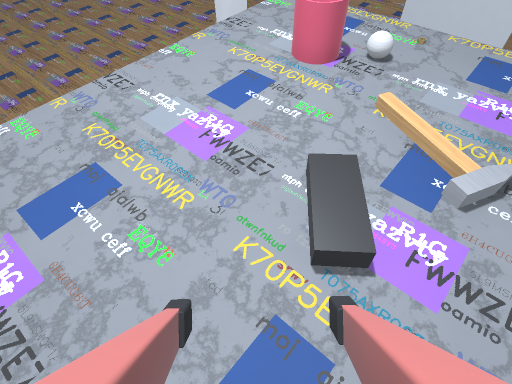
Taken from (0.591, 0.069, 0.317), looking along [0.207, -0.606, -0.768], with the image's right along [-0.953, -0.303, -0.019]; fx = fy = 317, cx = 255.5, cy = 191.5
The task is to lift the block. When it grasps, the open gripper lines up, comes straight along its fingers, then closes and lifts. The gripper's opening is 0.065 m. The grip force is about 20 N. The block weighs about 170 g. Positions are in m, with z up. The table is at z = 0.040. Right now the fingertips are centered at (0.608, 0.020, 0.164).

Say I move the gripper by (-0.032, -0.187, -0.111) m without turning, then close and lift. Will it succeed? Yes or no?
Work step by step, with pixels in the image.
Open fingertips: (310, 190) and (370, 189)
Their height above the table: 0.014 m
Way in: a finger hits the block at (311, 198).
Answer: No
